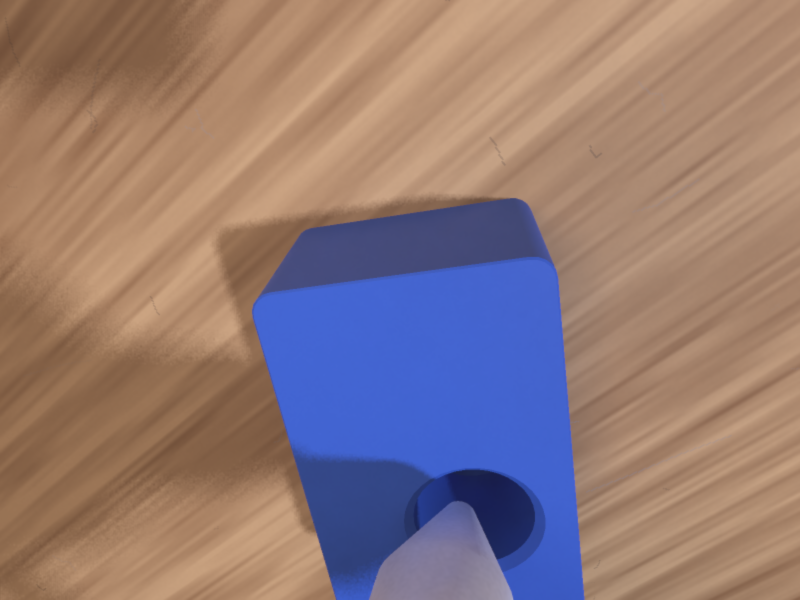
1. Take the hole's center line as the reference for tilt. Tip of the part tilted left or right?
Right

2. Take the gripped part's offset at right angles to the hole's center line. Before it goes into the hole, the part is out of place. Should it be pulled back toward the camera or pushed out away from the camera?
Pushed out

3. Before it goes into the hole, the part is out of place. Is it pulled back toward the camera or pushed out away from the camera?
Pulled back

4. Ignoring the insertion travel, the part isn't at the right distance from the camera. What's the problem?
It's too close to the camera.

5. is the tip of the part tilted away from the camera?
yes

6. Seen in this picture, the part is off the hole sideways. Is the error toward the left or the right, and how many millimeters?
Toward the left, 2 mm
